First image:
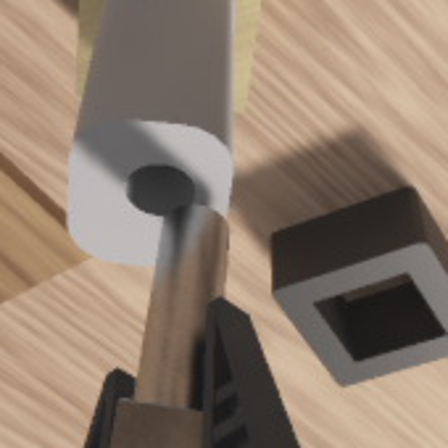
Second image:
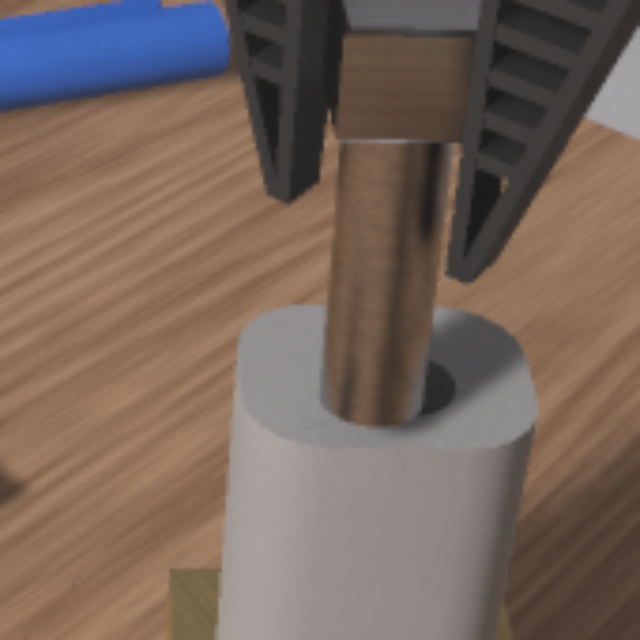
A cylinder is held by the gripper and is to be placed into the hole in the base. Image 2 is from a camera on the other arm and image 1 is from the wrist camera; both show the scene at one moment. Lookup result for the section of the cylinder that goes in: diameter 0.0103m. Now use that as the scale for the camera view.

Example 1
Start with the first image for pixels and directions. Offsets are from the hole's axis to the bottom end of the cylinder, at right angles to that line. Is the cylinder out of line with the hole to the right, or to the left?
right
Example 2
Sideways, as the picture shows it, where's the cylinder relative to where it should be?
Too far right
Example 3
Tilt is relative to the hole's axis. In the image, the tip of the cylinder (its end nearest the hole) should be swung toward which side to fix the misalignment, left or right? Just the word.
left
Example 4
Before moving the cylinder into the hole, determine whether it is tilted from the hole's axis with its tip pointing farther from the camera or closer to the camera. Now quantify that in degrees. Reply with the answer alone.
0°
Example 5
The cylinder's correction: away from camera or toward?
Toward the camera.
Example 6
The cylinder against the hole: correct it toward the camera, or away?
toward the camera
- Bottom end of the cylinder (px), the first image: [195, 229]
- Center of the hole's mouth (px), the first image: [160, 190]
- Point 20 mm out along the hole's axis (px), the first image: [148, 307]
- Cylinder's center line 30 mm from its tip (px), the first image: [171, 428]
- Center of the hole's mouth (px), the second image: [404, 384]
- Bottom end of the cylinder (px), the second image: [370, 397]
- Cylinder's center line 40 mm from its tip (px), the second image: [409, 20]
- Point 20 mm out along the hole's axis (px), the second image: [426, 218]
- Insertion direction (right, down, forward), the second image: [-0.07, 0.81, 0.59]
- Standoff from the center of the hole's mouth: 2.7 mm
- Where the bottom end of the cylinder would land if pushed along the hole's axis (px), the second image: [368, 418]
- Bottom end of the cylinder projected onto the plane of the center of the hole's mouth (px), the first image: [196, 214]
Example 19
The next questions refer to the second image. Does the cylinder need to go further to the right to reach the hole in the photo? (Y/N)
Y
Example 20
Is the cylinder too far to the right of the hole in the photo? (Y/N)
N
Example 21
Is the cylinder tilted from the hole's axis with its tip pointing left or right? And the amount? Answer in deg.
Right, 1°
